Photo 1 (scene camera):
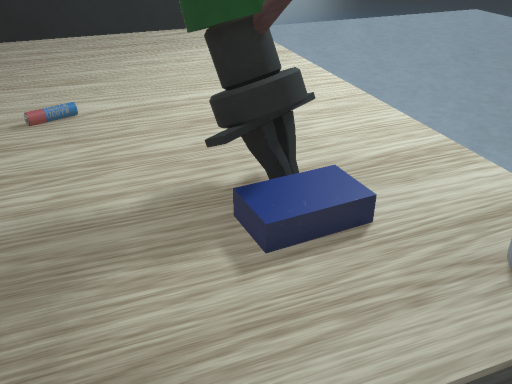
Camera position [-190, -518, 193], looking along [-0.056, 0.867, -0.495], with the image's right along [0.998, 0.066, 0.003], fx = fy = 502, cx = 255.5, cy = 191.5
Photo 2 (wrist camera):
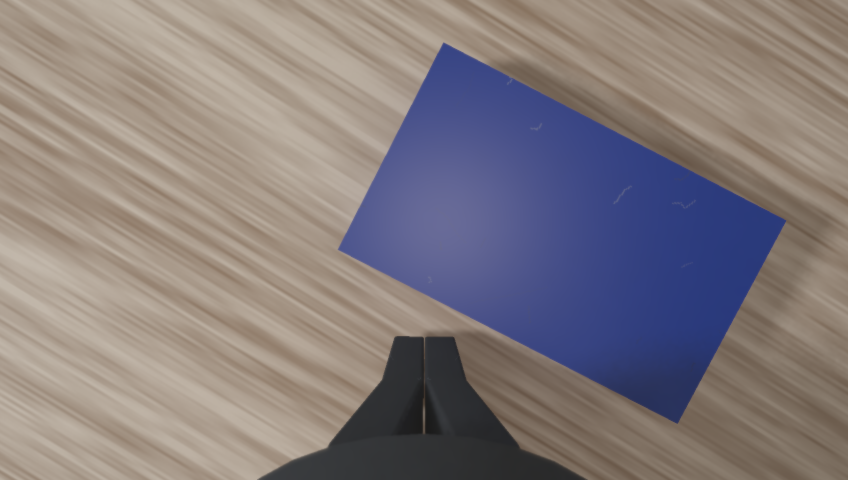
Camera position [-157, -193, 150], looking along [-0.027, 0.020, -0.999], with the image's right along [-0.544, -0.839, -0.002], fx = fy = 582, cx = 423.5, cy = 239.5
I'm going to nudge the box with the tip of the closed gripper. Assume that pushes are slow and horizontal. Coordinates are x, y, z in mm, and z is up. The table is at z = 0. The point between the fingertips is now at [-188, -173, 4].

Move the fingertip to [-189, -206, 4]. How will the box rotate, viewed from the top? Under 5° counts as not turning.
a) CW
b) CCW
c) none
b

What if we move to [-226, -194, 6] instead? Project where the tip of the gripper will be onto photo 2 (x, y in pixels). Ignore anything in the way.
[576, 451]

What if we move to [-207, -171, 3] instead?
[459, 429]
